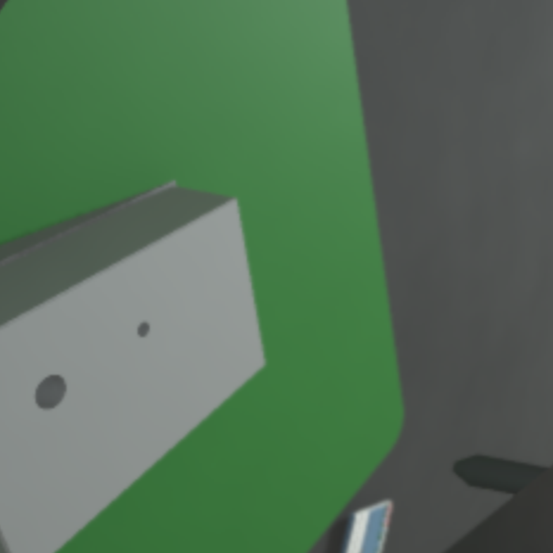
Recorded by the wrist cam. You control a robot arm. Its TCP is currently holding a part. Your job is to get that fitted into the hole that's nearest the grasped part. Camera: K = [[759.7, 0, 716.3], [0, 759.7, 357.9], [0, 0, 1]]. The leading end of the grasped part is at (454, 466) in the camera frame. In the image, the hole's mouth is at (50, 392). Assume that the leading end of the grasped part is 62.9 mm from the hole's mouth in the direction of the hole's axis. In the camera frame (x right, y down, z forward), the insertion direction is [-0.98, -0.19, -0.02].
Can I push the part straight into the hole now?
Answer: Yes. It's lined up and straight, so push it straight in.
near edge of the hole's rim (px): (36, 389)
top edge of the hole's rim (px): (57, 374)
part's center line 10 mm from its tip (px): (517, 478)
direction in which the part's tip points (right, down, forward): [-0.98, -0.19, -0.01]
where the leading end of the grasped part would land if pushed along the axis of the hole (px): (51, 392)
